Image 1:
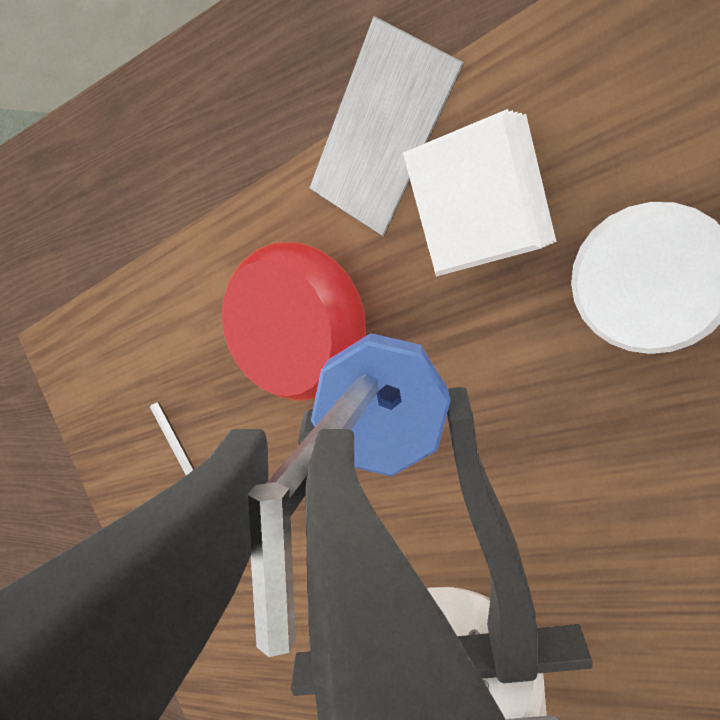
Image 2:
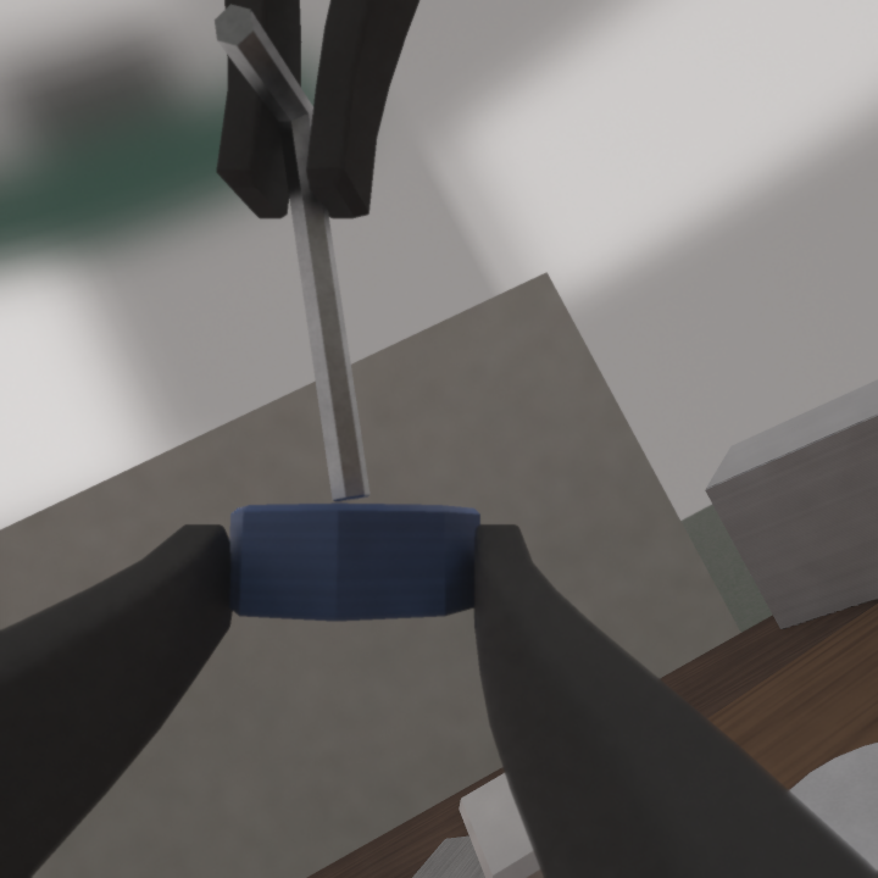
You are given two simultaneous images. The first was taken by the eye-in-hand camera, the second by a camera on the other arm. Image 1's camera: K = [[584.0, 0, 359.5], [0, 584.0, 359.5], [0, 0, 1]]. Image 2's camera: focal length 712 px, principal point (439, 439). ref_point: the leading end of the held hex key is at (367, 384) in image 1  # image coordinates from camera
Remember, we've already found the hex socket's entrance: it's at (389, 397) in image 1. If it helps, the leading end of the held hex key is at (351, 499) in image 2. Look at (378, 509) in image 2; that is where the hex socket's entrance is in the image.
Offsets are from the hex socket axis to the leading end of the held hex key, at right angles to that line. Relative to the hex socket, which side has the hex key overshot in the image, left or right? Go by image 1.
Left
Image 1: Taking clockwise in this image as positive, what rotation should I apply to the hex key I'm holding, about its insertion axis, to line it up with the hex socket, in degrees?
-10°
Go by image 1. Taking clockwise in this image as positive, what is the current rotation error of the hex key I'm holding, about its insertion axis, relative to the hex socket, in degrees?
+10°
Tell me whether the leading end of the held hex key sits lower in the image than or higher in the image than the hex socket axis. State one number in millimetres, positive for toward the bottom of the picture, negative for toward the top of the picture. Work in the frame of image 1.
-4
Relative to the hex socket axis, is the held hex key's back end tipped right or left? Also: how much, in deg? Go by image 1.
9° left
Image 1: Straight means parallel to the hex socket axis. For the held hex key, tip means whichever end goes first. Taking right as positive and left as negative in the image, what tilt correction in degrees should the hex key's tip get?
-9°
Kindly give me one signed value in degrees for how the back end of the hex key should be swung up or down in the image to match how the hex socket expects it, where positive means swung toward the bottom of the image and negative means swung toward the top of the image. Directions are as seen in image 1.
-3°
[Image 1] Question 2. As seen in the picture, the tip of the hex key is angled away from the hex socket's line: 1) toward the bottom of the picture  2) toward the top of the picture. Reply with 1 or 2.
2
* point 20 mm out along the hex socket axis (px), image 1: (386, 417)
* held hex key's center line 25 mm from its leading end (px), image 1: (345, 413)
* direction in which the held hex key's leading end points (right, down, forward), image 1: [0.23, -0.24, 0.94]
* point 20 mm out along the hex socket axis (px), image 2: (379, 395)
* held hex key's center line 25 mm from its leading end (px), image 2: (332, 364)
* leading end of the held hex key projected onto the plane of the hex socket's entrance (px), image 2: (351, 509)
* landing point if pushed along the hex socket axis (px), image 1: (368, 383)
